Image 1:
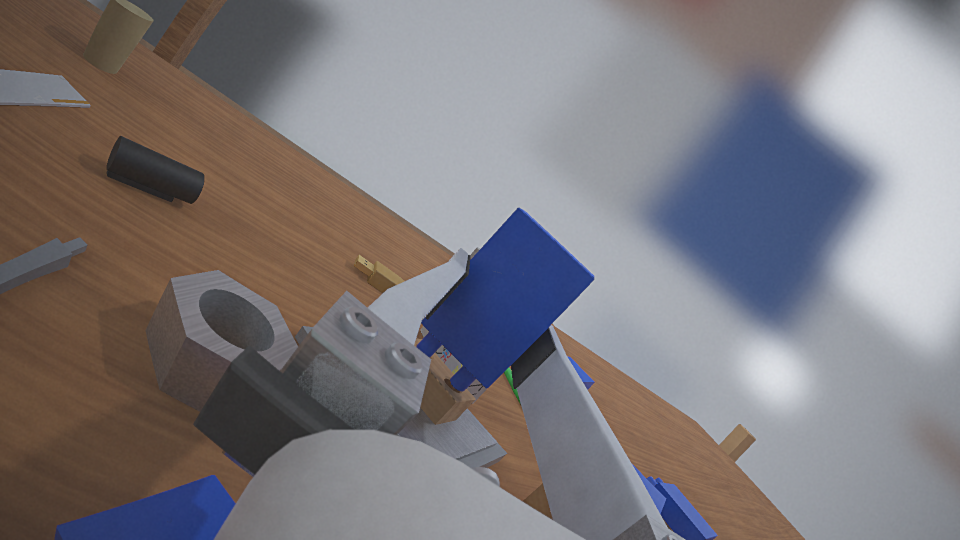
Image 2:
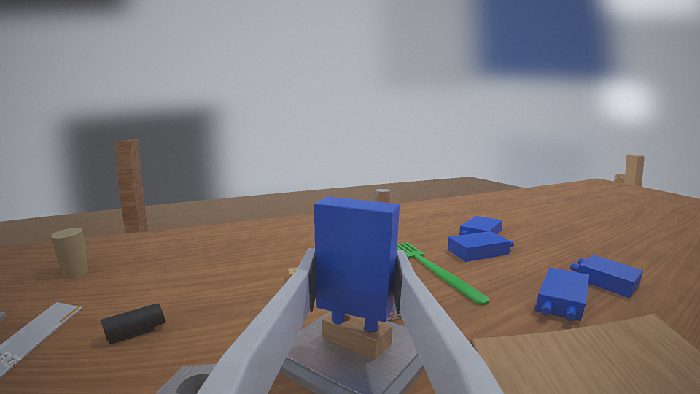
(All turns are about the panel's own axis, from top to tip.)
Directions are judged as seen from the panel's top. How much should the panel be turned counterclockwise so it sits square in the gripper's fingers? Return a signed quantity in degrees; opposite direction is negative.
18.6
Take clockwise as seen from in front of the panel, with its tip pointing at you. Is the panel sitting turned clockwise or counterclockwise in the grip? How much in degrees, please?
18.6° counterclockwise
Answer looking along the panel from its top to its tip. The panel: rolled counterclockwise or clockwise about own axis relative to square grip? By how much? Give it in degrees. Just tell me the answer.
18.6° clockwise
